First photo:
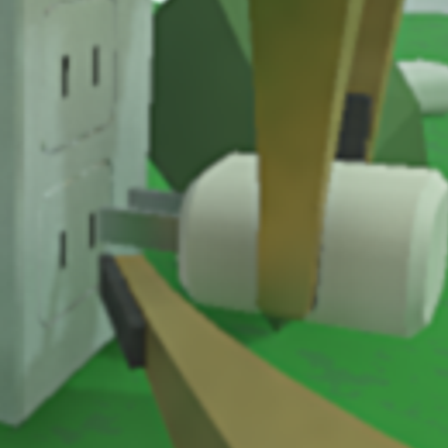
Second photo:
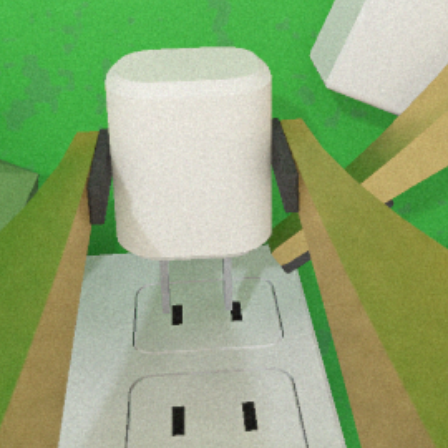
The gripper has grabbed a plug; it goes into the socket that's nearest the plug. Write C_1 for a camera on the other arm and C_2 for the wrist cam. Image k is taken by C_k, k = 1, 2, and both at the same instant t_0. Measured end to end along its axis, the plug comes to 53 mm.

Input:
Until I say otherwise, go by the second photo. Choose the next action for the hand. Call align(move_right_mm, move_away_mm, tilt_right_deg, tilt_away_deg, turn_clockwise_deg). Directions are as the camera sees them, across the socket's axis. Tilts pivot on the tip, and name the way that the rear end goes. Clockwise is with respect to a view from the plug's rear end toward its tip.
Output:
align(1.9, 5.4, -1, 2, 0)
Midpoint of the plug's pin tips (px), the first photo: [114, 213]
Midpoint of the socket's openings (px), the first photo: [77, 240]
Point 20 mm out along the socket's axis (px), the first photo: [184, 258]
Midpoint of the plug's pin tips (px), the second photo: [197, 303]
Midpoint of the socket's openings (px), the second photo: [206, 312]
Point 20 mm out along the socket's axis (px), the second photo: [202, 230]
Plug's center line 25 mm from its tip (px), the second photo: [192, 196]
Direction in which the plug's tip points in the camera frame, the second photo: [0.03, 0.94, 0.33]
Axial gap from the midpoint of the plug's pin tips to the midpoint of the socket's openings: 6 mm
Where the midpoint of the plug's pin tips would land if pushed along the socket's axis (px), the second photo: [198, 329]
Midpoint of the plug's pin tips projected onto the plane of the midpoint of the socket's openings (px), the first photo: [82, 209]
